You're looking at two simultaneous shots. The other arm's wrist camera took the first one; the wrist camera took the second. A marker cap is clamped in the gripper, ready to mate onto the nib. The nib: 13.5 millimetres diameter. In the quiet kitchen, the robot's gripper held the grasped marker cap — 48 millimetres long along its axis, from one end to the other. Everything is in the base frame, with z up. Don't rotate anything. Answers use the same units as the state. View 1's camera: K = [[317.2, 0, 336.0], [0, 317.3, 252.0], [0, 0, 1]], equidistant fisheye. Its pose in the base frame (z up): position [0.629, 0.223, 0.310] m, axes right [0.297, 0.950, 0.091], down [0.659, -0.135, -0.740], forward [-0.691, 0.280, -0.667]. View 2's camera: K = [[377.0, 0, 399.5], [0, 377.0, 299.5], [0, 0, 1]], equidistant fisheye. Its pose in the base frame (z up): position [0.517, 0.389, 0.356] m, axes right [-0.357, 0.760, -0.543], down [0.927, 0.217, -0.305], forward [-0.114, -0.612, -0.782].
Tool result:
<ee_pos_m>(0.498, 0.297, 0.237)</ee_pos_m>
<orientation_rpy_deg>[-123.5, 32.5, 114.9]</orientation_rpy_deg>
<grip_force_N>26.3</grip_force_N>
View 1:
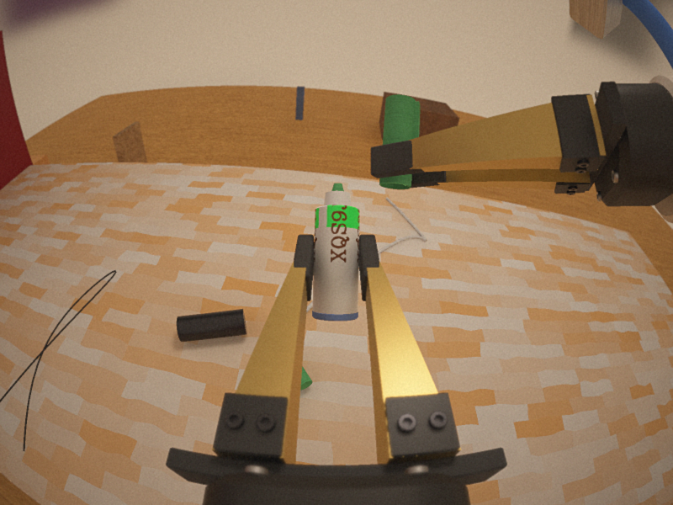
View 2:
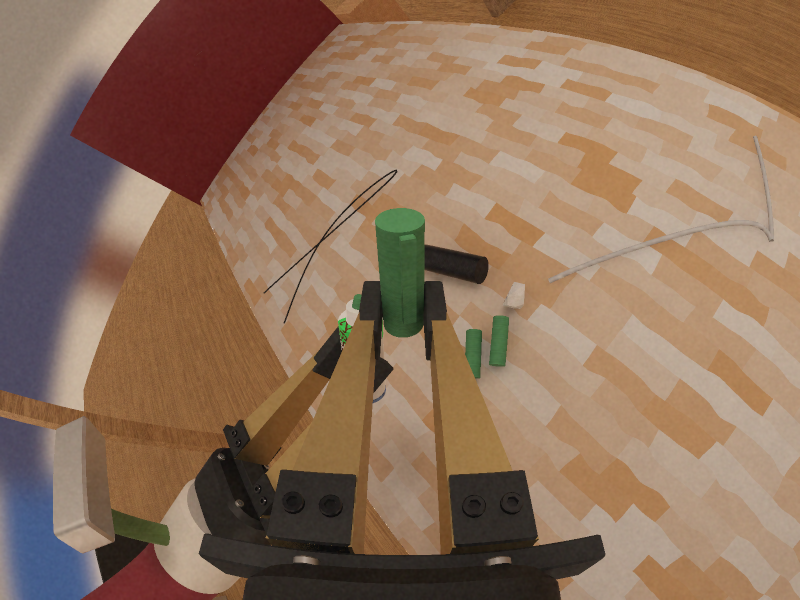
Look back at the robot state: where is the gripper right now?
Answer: (0.498, 0.297, 0.237)
